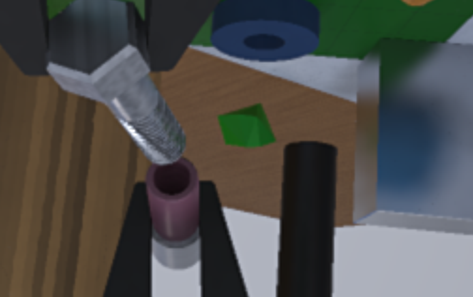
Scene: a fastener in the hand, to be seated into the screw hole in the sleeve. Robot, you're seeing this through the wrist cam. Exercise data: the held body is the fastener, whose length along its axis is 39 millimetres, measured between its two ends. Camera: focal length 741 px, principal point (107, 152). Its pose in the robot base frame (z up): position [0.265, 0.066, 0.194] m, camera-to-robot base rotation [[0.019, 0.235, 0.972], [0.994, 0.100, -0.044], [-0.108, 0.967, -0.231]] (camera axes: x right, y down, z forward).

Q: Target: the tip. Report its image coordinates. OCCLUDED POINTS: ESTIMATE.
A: (165, 144)

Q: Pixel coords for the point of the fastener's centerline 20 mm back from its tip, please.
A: (131, 96)

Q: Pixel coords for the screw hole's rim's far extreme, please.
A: (170, 161)

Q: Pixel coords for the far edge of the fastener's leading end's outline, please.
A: (163, 124)

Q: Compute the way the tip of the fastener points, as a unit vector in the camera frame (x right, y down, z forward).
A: [0.32, 0.36, 0.88]

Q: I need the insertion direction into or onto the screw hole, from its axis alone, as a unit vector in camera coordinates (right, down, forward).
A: [0.12, 0.46, 0.88]

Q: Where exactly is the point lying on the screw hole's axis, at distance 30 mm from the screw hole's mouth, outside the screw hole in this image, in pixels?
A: (165, 106)

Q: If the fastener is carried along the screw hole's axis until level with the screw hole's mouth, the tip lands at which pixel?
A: (172, 210)

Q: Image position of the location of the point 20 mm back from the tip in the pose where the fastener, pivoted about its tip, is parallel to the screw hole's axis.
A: (158, 82)

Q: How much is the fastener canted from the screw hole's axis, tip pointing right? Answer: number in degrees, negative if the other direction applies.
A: 12.4

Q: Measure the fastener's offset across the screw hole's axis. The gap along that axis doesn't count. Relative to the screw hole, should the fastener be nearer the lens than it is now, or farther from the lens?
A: Farther

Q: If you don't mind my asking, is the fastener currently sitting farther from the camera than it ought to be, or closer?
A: closer

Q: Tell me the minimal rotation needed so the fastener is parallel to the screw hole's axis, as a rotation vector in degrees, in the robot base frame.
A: [3, -6, -11]

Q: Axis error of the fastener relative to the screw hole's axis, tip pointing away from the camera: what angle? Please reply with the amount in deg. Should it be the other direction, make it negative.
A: 4.6

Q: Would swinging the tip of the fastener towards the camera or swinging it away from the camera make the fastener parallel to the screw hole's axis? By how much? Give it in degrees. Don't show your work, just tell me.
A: towards, 4.6 degrees

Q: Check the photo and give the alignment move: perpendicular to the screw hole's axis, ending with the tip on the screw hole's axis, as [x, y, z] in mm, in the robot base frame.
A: [1.8, -0.6, -7.3]
